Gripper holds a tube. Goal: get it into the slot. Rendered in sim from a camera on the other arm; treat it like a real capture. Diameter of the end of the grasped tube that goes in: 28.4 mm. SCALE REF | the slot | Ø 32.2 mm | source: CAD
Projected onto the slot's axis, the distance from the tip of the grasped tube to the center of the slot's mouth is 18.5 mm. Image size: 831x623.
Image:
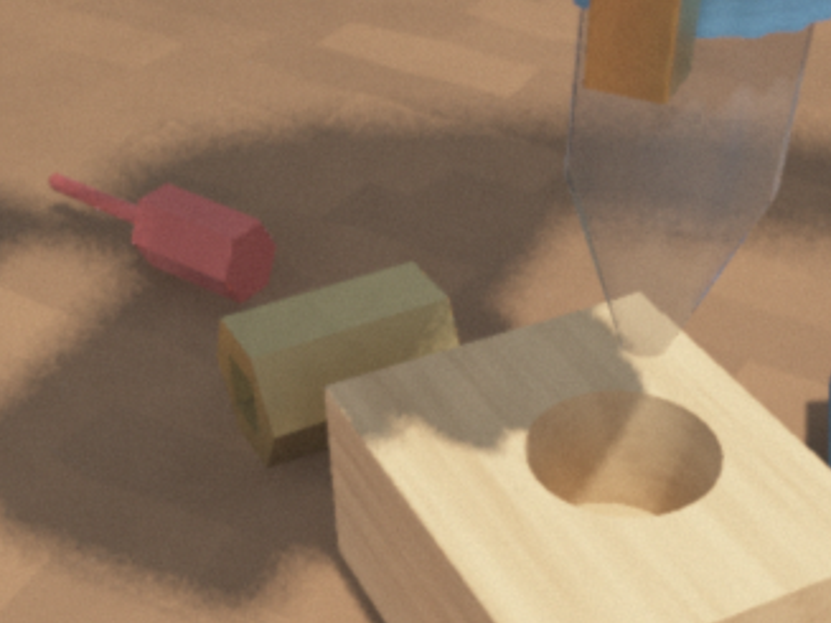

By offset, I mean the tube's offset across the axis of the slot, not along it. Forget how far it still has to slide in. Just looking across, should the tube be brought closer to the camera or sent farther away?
closer
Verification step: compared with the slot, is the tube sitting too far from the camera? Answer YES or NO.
YES
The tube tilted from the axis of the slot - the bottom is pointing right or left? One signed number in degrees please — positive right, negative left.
0
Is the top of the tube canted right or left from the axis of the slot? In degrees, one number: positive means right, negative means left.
0
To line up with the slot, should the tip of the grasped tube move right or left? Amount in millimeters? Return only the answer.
0.7 mm left
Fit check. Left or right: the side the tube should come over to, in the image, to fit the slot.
Left
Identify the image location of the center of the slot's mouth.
(623, 451)
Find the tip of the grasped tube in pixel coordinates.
(644, 344)
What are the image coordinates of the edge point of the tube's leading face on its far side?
(646, 331)
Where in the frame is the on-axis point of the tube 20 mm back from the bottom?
(664, 215)
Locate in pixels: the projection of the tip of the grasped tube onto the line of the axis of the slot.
(638, 351)
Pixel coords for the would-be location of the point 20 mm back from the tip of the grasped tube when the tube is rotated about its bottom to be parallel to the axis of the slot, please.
(663, 216)
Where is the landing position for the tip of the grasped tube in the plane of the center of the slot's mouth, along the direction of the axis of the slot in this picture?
(628, 444)
